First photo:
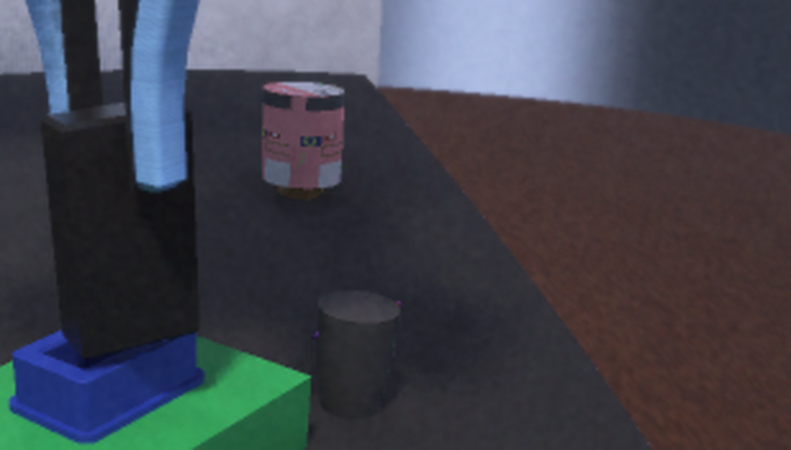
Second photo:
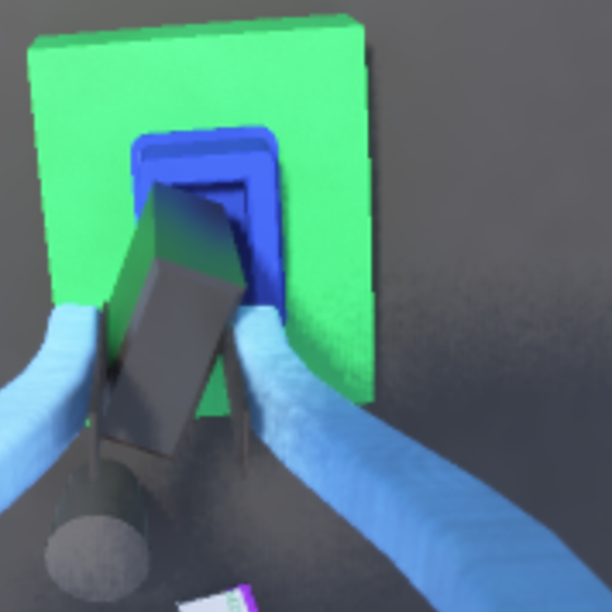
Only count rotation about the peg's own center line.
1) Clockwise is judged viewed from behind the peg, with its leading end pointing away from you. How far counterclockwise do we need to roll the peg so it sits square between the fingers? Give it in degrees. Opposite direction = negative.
20

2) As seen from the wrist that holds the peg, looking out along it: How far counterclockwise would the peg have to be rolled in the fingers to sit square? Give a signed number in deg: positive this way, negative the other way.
20

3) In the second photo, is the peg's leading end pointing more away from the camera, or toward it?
Away
